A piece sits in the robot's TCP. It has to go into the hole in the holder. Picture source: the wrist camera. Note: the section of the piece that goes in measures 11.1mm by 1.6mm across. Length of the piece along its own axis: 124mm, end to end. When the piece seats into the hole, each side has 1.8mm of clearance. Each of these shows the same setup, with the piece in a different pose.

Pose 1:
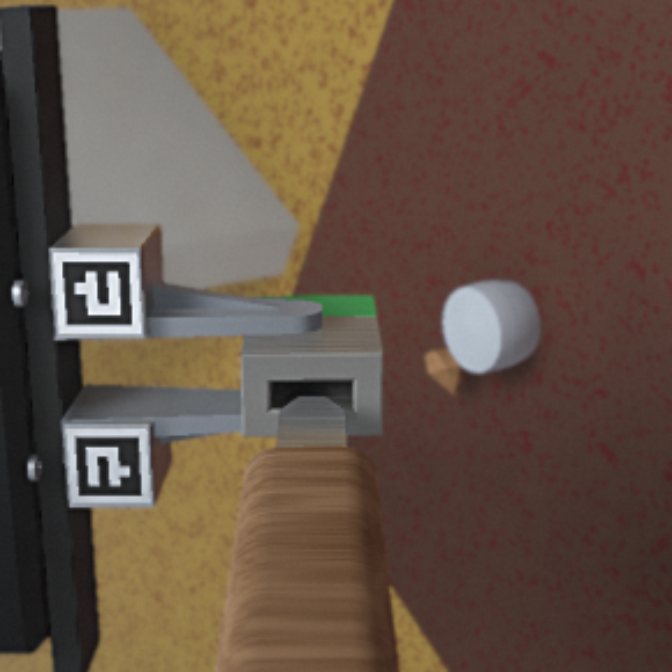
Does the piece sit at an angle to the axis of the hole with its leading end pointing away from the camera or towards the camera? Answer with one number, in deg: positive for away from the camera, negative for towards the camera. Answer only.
0.0
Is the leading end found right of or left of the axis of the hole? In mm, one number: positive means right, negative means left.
0.0
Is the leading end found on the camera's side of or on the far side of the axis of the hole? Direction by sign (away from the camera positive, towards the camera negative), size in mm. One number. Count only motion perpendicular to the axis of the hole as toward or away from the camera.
0.0
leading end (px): [312, 398]
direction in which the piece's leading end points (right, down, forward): [-0.03, -0.29, 0.96]

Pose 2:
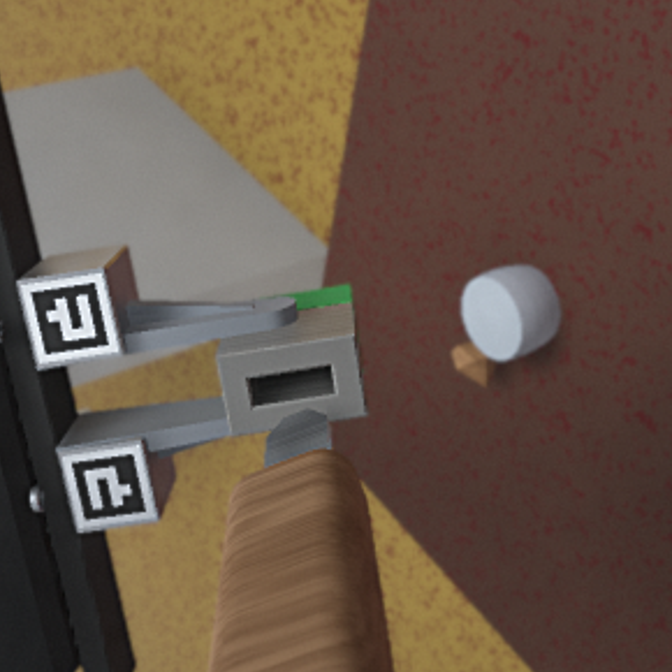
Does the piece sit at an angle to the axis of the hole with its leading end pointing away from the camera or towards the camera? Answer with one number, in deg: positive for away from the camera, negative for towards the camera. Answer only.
+0.3
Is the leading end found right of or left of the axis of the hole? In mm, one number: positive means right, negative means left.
+1.2
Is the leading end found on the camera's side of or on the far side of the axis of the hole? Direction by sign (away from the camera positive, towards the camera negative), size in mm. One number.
+4.4
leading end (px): [297, 414]
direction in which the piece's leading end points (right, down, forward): [-0.05, -0.26, 0.96]

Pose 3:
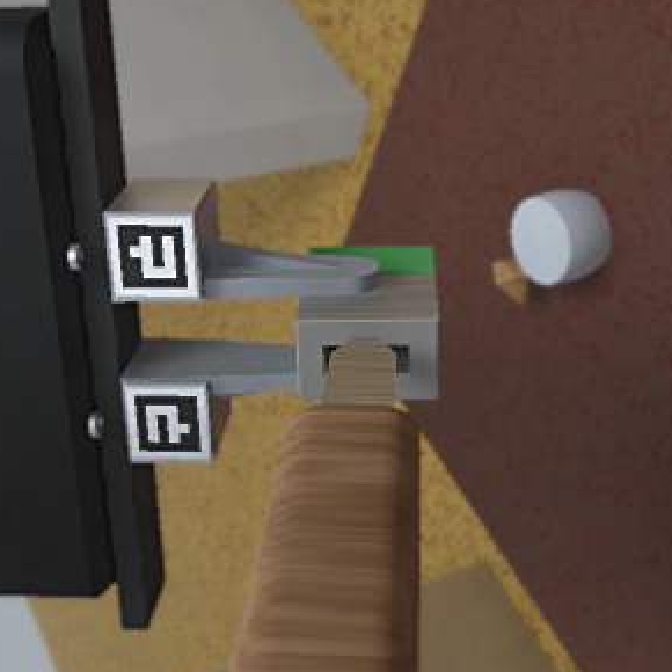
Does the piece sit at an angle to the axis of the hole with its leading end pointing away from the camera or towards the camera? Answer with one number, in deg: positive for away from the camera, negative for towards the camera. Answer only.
-0.1
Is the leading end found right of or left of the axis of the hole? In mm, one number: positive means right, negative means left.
-0.5
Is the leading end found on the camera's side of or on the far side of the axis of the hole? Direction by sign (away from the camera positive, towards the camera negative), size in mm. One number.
-5.1
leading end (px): [365, 339]
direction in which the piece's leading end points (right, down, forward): [0.06, -0.39, 0.92]

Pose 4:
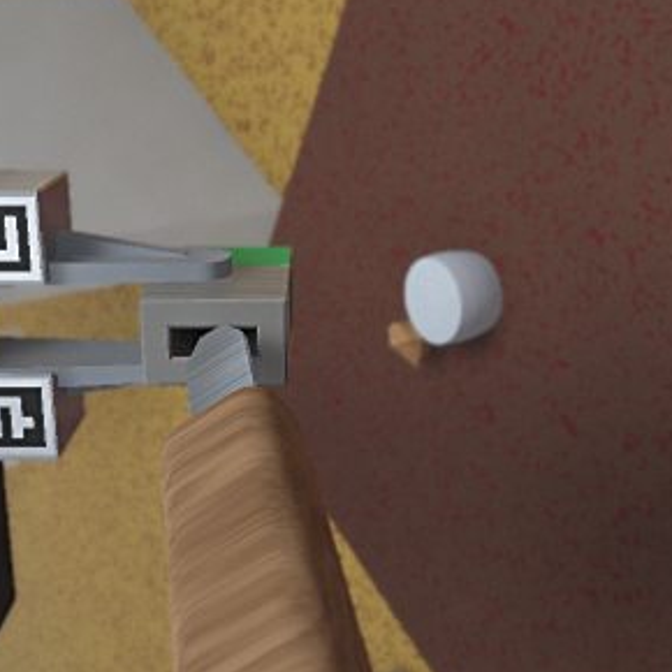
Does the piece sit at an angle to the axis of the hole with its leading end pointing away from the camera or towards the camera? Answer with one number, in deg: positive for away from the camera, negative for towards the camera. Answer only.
-4.0
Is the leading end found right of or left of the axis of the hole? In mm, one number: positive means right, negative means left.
-0.7
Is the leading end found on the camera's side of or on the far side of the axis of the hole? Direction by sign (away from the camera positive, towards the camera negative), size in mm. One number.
-2.2
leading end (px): [212, 332]
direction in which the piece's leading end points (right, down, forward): [-0.18, -0.40, 0.90]

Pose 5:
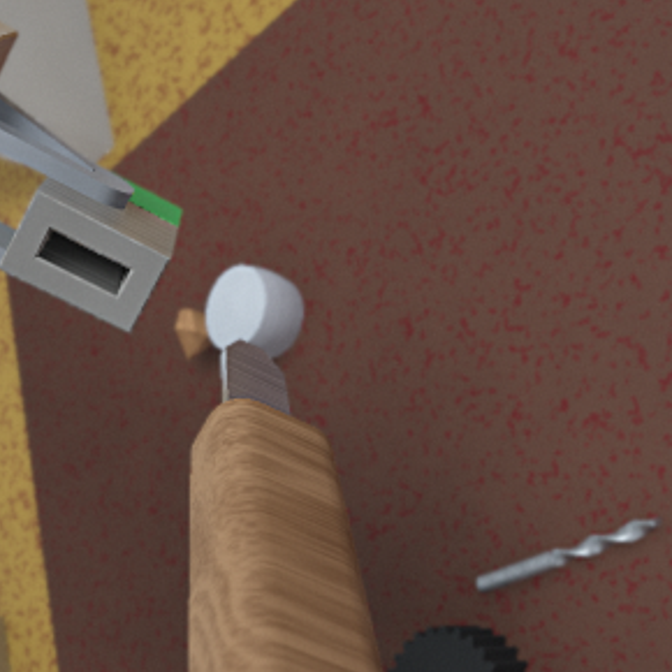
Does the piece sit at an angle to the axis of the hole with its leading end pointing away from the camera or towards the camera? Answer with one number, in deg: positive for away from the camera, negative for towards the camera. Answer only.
-3.4
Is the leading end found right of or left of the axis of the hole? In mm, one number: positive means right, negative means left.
+30.7
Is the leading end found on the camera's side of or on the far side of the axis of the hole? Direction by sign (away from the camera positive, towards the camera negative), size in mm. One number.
+6.9
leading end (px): [250, 345]
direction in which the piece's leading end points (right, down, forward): [-0.12, -0.38, 0.92]

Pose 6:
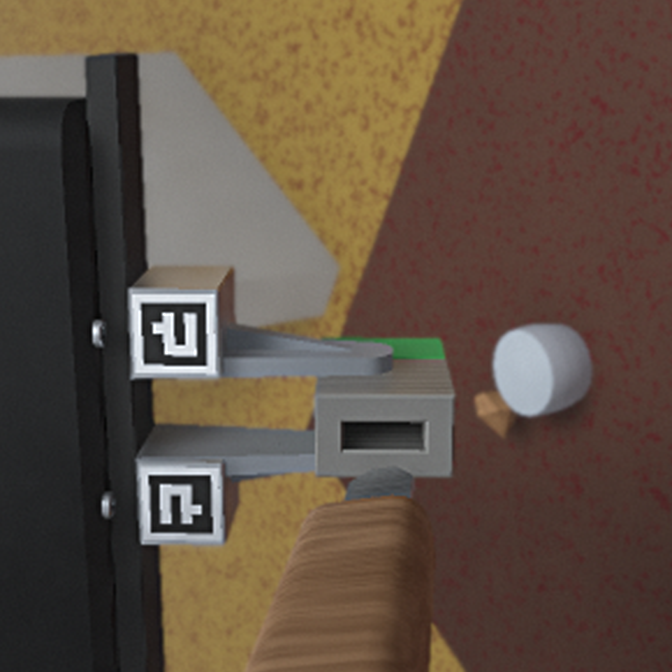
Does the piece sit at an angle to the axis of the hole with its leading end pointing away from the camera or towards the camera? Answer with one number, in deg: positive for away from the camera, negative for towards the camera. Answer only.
+5.7
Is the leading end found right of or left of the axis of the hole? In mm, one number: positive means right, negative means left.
-0.4
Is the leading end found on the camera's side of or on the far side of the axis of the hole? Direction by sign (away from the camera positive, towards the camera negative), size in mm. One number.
+5.5
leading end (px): [384, 470]
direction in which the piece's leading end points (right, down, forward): [0.09, -0.16, 0.98]

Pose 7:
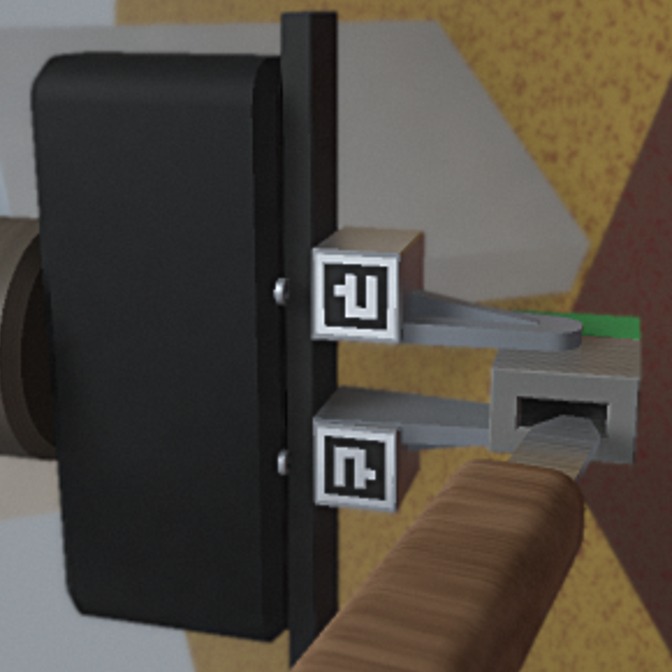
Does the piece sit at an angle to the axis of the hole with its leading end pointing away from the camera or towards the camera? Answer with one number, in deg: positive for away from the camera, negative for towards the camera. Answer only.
-0.9
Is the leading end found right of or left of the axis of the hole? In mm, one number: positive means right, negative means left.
+2.4
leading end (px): [576, 418]
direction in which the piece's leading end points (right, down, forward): [0.39, -0.26, 0.89]

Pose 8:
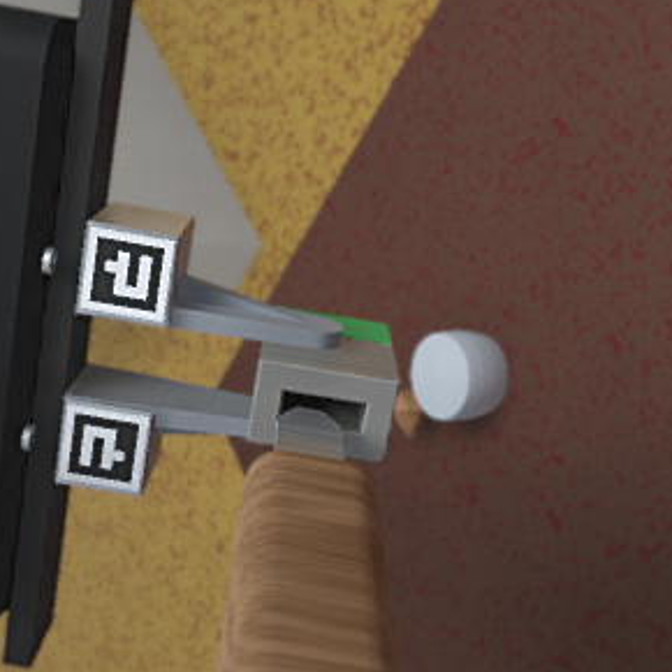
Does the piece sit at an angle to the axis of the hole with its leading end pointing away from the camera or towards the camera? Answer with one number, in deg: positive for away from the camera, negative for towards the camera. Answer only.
0.0
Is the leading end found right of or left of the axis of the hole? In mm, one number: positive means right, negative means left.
-2.4
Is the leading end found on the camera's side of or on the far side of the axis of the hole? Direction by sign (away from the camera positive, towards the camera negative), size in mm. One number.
-0.4
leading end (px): [309, 410]
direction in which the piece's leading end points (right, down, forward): [-0.03, -0.27, 0.96]
